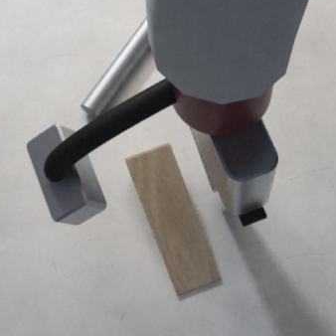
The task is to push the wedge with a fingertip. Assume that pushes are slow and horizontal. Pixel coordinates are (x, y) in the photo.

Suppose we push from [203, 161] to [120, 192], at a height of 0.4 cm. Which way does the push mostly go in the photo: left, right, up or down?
left

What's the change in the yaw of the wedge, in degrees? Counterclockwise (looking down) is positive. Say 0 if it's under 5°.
53
